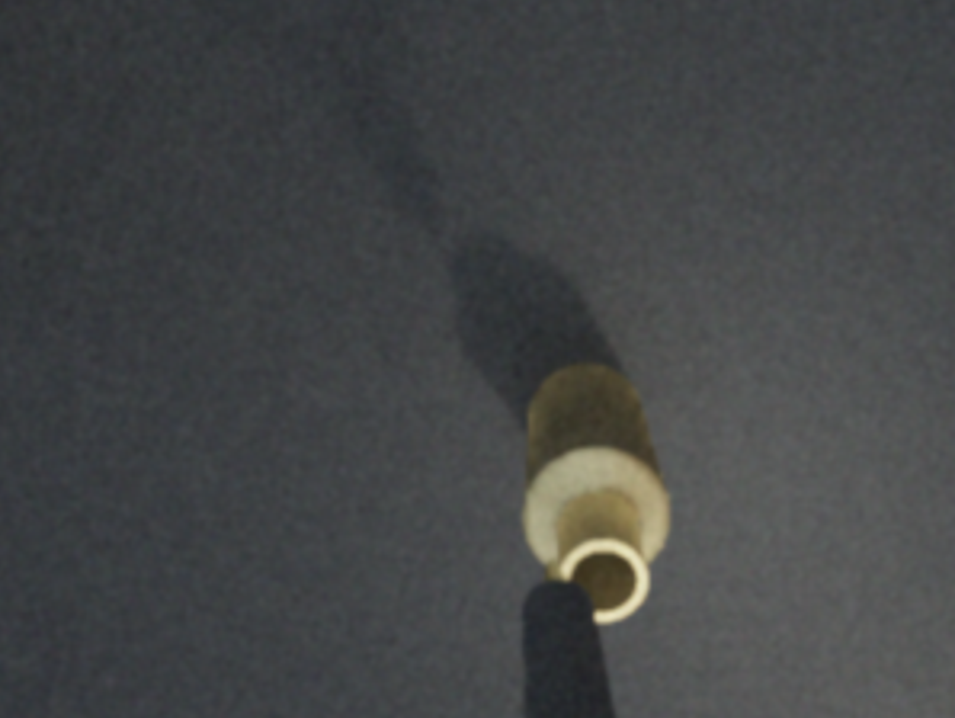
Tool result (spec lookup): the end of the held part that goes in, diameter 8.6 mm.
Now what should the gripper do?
Tilt the held part's back end 2° to the left and 5° further from the camera, pivoting on its tip. Shift the held part 0.0106 m to the right and 0.0058 m further from the camera. Then guide it straight in.
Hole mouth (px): (603, 581)
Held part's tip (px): (552, 561)
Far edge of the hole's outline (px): (604, 613)
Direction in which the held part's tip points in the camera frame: [0.00, -0.26, 0.96]
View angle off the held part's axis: 19°
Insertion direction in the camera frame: [0.03, -0.35, 0.94]
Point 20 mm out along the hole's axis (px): (607, 624)
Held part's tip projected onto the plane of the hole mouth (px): (552, 559)
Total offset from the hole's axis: 0.0121 m
